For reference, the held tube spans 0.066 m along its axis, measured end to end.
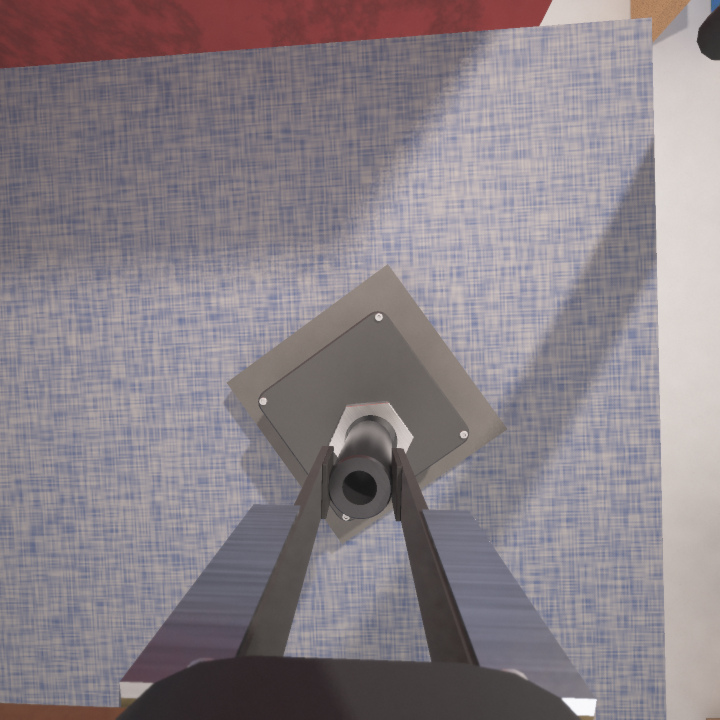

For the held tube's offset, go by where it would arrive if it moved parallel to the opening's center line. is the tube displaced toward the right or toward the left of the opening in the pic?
toward the left
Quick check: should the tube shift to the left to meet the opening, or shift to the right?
It should shift to the right.
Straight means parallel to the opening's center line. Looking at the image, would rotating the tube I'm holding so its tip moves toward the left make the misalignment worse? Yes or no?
No
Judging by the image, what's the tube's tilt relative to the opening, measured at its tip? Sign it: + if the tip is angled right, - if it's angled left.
2.5°
